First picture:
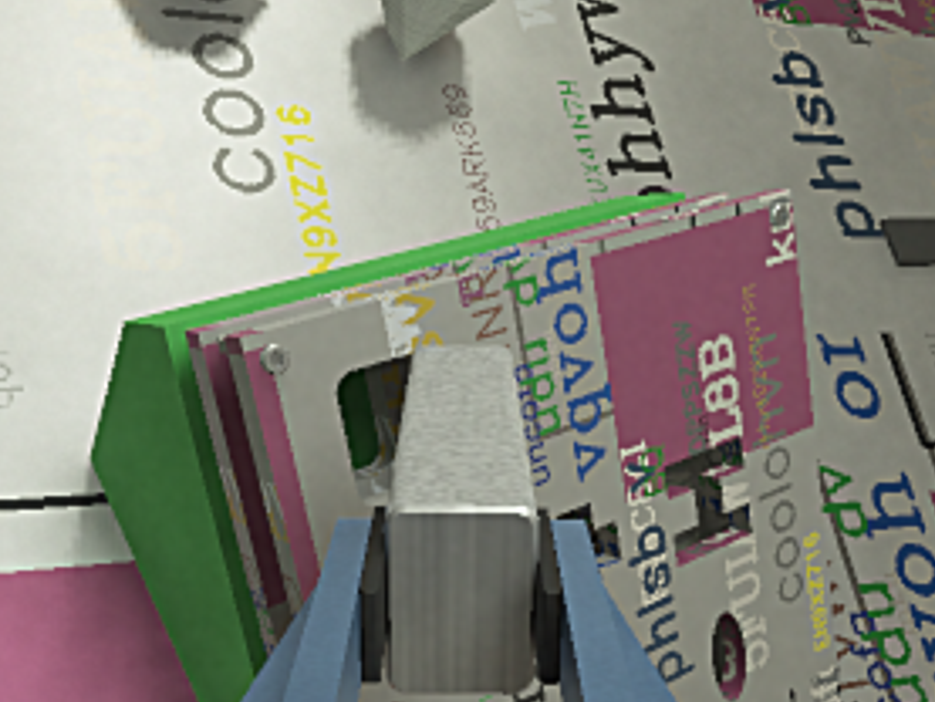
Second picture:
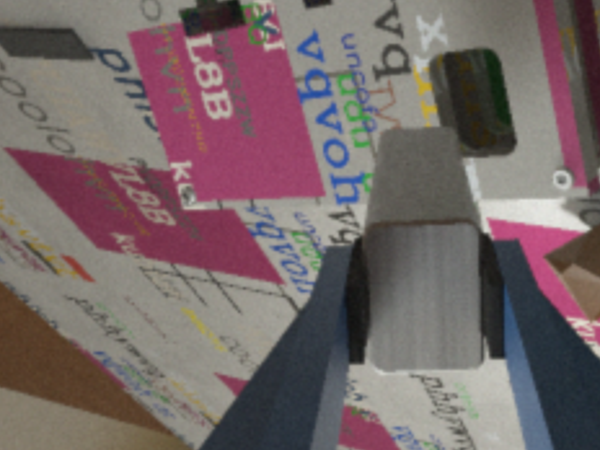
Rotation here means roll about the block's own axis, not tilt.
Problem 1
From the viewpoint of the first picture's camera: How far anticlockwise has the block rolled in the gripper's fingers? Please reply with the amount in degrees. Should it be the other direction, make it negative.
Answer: 0
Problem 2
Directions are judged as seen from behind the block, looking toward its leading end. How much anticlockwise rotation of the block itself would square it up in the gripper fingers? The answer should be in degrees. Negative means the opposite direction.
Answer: 0
